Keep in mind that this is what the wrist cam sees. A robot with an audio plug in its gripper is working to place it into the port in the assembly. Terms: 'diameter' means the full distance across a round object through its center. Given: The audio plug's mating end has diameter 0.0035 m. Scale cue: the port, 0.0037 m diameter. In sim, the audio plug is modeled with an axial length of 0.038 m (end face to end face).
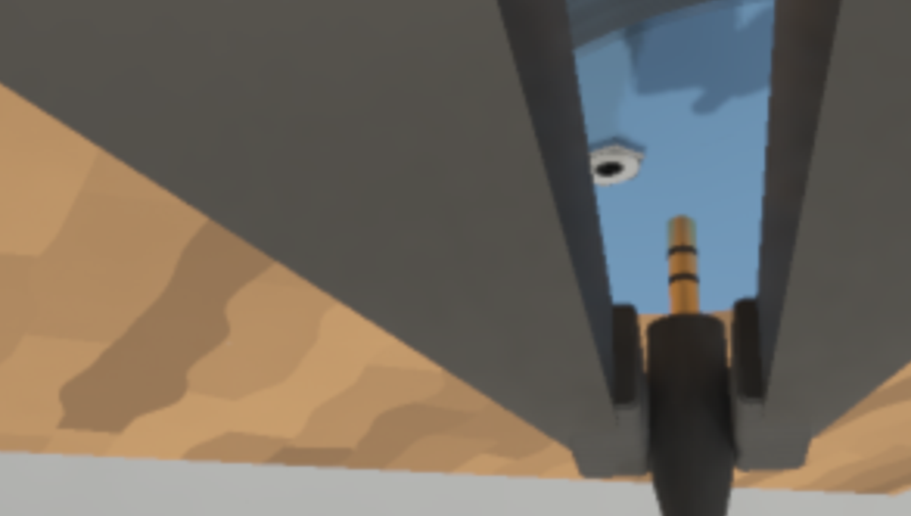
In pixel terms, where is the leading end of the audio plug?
(680, 219)
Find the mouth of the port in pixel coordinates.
(609, 168)
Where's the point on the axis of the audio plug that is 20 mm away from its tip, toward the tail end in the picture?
(688, 378)
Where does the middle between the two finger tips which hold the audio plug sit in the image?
(690, 428)
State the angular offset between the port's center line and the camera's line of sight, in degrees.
60
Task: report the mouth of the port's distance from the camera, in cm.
15.0 cm
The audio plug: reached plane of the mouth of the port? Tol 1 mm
No
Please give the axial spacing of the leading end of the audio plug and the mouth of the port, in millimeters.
10.2
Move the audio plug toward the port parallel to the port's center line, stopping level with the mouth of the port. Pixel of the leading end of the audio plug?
(668, 142)
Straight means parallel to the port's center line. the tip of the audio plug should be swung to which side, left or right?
left
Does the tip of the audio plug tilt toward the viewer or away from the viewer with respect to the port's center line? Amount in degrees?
3° away
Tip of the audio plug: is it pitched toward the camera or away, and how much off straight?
Away, 3°
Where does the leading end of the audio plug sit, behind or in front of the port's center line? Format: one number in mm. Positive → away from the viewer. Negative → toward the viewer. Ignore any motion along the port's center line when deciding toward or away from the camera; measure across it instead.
-4.0
